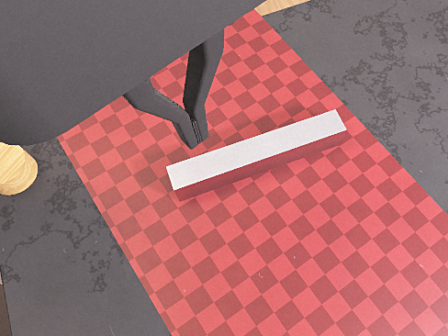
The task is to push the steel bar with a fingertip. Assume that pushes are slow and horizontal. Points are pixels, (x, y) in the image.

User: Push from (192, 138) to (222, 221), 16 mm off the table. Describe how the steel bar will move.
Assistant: It slides, and turns counterclockwise by about 35° (seen from above).
